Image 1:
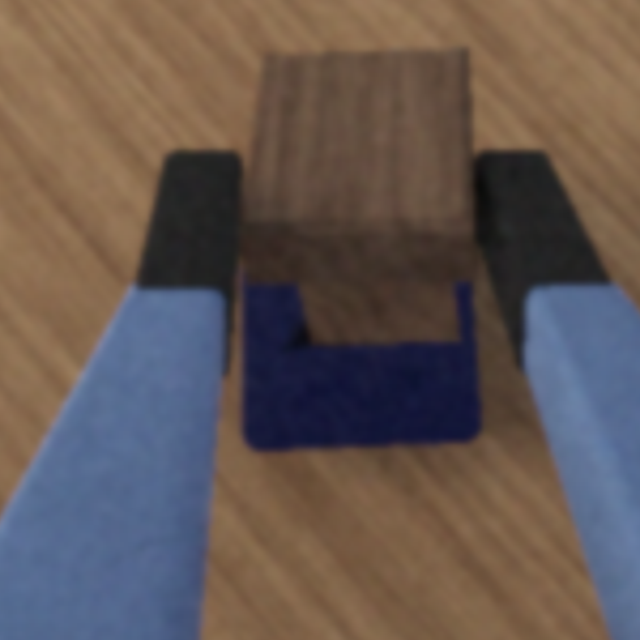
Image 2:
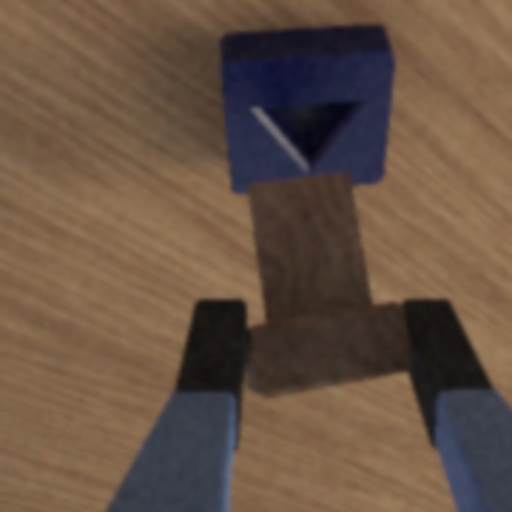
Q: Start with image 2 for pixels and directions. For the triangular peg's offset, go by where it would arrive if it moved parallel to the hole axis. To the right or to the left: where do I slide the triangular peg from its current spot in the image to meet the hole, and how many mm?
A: To the right, 4.3 mm
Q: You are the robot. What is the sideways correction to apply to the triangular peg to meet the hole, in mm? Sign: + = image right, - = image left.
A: +4.3 mm
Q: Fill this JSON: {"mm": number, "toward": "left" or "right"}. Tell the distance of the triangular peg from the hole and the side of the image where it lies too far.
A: {"mm": 4.3, "toward": "left"}
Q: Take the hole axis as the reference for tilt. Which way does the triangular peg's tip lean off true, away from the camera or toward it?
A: Toward
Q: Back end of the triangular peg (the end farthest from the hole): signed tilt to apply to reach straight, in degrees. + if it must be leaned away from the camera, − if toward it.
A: -32°
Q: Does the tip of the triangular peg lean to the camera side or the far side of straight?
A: It leans to the camera side, by 32°.
